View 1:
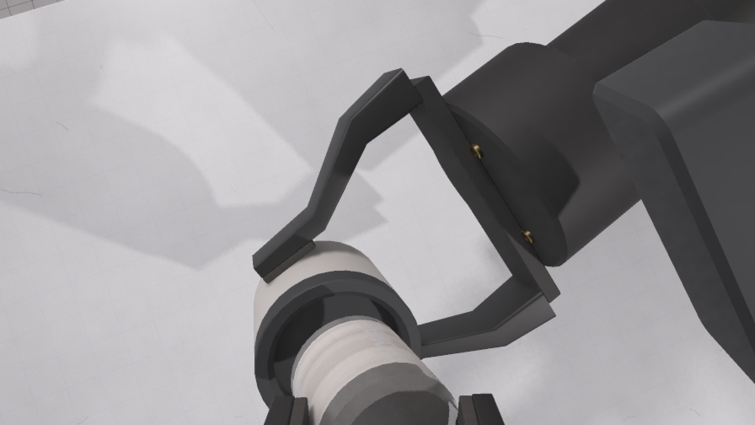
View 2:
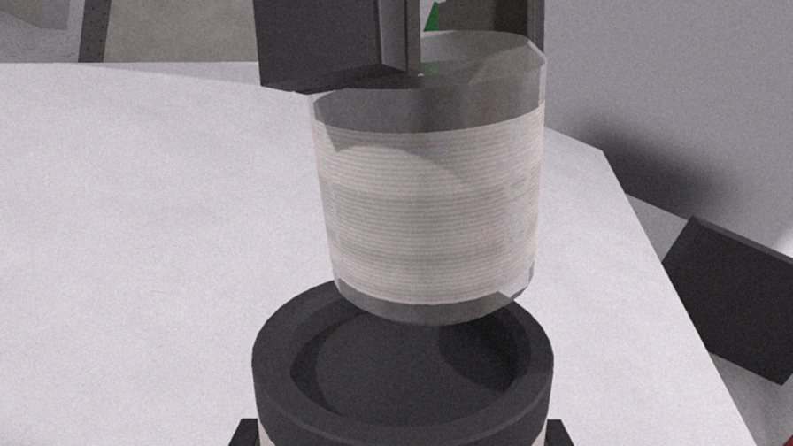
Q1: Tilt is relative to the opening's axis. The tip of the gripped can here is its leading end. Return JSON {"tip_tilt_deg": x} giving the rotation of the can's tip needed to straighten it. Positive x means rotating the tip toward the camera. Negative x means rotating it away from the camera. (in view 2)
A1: {"tip_tilt_deg": 5.7}

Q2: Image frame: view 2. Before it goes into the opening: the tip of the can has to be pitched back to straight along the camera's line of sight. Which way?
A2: Toward the lens

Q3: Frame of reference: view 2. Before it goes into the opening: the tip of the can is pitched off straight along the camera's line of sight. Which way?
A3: Away from the lens

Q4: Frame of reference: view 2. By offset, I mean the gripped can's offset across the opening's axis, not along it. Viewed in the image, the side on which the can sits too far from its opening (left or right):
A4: Right

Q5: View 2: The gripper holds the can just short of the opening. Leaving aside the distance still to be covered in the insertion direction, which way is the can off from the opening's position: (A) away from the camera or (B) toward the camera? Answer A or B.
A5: B

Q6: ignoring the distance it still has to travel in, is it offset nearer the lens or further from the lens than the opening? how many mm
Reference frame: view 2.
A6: nearer the lens, 1.7 mm

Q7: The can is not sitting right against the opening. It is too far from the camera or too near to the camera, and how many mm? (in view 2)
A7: Too near to the camera, by 1.7 mm.

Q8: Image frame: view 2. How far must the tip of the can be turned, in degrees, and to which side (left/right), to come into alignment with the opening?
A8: 3.9 degrees, left
